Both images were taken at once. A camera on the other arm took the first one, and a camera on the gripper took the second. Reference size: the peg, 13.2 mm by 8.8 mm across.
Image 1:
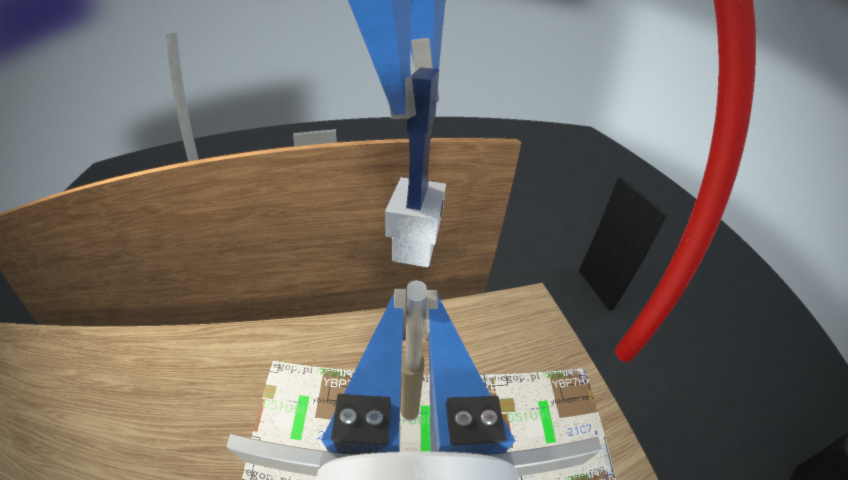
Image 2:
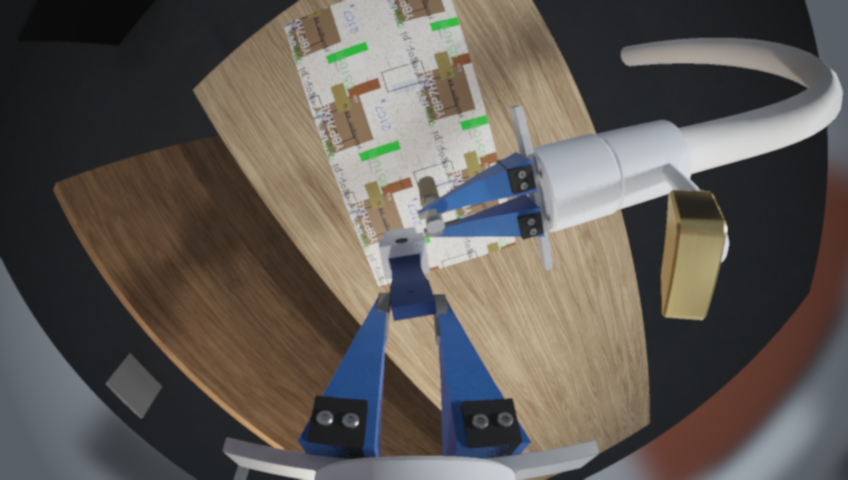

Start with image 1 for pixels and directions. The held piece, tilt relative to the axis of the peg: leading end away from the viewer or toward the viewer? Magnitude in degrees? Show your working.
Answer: If it were straight, the held piece would be seen about 52° from end-on
It's seen about 47° from end-on
Its rear end leans 52 - 47 = 5° toward the viewer, so its leading end points away from the viewer
=> away, 5 degrees
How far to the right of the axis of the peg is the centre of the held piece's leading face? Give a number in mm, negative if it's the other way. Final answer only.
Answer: -2.1
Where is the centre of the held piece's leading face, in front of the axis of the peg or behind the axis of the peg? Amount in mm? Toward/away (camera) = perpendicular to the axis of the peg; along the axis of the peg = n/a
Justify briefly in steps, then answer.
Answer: Image 1: leading end at (414, 249), peg at (416, 290)
Image 2: leading end at (401, 240), peg at (435, 226)
Let g be the gap along the axis, d the offset away from image 1's camera, and s the offset to the right in image 1
s ≈ -2.1 mm
In image 1 it looks 20.9 mm out along the axis: 0.7 g + 0.71 d + 0.01 s = 20.9
In image 2 it looks -25.4 mm across the axis (right is positive): -1.0 d - 0.06 s = -25.4
Solving: g = 4.0 mm, d = 25.5 mm
=> behind, 25.5 mm
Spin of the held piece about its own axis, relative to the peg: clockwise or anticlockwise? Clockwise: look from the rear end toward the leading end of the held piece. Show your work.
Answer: Across its leading end, its midline runs from (397, 246) to (432, 251)
Matched to the peg, that would run from (396, 248) to (432, 249)
So it's rolled about 11° clockwise
=> clockwise
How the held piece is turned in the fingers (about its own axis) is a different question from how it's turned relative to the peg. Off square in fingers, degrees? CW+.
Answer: -10°
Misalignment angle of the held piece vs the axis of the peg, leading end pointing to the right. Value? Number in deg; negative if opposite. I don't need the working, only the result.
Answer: 0
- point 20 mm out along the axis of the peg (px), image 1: (418, 256)
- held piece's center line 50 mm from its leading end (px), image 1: (419, 160)
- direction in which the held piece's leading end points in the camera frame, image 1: [-0.06, 0.75, 0.66]
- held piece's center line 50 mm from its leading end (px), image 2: (407, 274)
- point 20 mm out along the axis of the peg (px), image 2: (437, 237)
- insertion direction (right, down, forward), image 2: [-0.04, -0.40, 0.92]
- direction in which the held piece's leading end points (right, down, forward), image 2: [-0.13, -0.37, 0.92]
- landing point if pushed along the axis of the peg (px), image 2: (401, 238)
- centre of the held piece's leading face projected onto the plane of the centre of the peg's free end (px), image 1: (414, 254)
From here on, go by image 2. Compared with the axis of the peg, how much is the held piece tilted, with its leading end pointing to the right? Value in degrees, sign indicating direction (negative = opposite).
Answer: -5
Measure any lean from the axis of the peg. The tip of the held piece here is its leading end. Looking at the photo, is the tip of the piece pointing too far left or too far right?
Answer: It's pointing too far left.
